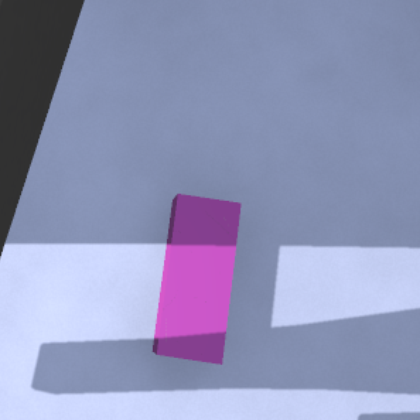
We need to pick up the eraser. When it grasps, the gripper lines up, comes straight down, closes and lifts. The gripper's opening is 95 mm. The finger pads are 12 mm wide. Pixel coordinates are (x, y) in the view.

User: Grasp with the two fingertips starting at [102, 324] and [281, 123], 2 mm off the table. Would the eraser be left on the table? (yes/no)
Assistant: yes
